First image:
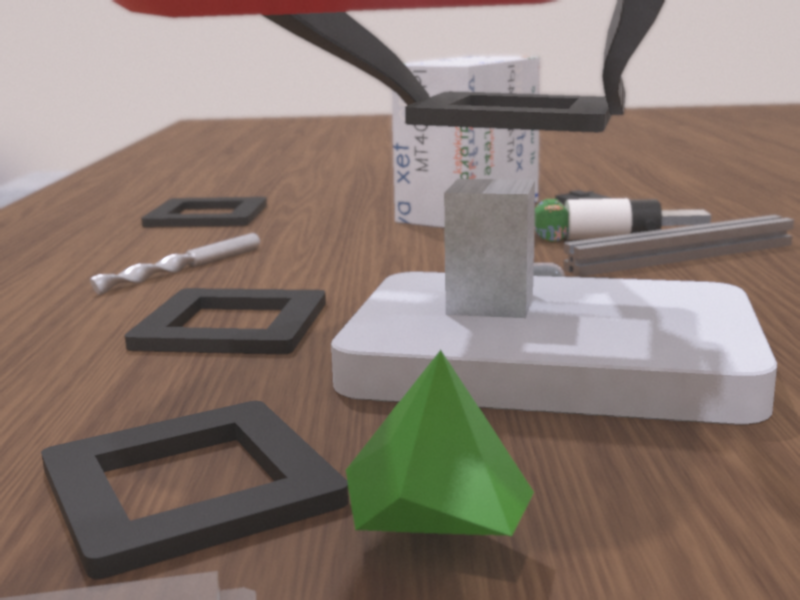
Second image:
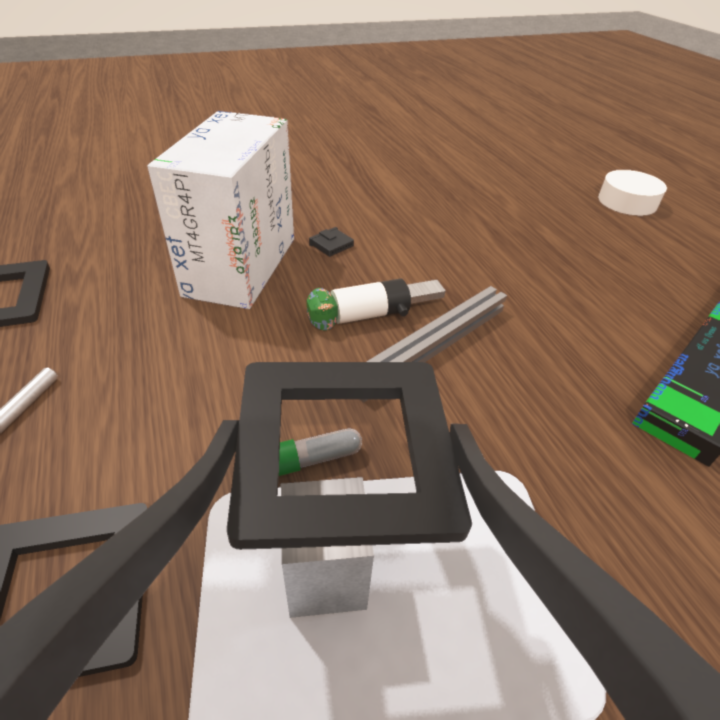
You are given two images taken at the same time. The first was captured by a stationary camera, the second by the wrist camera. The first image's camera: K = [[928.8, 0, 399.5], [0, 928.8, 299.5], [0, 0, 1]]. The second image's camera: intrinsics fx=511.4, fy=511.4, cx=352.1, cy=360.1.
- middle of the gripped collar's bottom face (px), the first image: (515, 118)
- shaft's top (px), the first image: (491, 186)
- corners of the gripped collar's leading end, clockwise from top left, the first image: (402, 125), (445, 105), (614, 111), (603, 133)
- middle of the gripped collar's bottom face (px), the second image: (344, 447)
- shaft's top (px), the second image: (324, 517)
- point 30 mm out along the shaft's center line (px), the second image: (323, 442)
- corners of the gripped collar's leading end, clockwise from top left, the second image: (247, 374), (428, 373), (470, 542), (227, 550)
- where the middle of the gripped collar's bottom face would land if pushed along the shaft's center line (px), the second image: (343, 486)
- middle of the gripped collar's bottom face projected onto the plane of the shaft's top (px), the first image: (514, 180)

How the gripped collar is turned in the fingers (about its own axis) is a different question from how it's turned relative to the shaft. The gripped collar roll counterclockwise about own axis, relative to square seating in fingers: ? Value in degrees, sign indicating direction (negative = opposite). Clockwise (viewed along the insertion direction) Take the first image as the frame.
4

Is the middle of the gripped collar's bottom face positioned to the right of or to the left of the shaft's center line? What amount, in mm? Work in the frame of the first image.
right, 6.3 mm

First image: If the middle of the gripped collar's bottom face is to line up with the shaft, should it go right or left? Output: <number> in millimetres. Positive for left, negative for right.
6.3

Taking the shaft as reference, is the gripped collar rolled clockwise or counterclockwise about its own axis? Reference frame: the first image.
clockwise

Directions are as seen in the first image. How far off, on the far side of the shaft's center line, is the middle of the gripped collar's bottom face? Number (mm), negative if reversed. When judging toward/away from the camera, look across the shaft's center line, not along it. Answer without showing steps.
7.5

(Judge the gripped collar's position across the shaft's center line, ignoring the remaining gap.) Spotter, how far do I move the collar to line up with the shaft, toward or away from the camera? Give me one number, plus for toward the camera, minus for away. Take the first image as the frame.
+7.5 mm

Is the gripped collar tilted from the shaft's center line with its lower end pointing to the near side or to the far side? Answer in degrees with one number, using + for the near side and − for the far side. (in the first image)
0

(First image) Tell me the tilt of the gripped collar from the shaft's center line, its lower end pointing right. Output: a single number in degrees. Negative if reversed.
-2

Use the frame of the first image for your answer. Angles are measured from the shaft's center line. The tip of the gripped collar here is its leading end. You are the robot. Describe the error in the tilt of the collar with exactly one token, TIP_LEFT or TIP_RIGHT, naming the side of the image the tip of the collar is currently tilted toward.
TIP_LEFT

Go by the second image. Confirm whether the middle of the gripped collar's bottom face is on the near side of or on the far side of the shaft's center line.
far side
